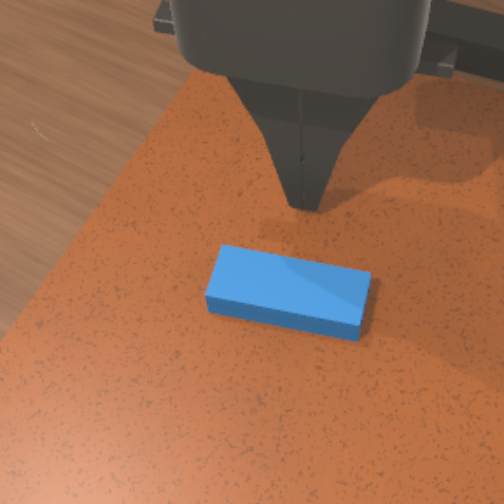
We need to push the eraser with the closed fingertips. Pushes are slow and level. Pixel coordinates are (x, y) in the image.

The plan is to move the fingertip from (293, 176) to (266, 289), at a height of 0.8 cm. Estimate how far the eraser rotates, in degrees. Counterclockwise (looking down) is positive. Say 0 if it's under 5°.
16
